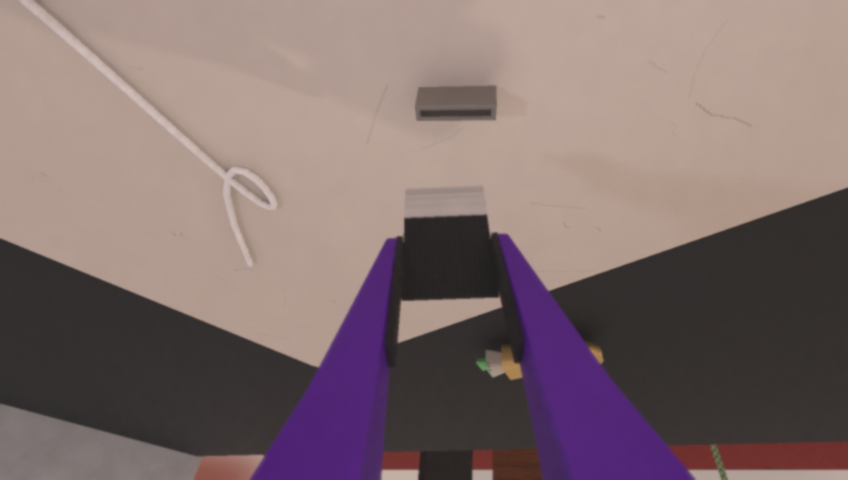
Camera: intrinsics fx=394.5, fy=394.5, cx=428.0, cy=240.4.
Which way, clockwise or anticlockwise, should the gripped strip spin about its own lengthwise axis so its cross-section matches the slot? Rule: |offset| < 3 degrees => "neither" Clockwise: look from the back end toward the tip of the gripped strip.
neither
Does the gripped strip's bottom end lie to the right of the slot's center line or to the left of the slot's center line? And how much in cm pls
Left, 0.13 cm
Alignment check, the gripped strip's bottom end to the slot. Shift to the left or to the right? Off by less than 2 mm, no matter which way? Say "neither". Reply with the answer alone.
neither
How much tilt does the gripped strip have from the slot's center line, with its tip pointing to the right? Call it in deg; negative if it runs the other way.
-6
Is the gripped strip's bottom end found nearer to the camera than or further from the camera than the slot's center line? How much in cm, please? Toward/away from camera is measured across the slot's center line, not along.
Further, 0.21 cm
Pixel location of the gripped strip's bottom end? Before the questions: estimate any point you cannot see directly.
(444, 188)
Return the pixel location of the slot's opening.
(455, 113)
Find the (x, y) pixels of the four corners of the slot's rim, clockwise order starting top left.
(420, 111), (491, 110), (490, 116), (420, 117)
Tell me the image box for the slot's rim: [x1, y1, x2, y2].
[420, 110, 491, 117]
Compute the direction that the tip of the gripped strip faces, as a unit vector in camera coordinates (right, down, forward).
[-0.01, -0.77, 0.63]
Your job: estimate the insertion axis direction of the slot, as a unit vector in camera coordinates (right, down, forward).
[0.09, -0.77, 0.63]
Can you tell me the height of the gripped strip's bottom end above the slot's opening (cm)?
3.07 cm
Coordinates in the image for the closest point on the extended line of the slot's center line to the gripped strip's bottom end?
(449, 182)
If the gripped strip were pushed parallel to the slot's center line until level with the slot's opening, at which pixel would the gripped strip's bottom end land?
(450, 119)
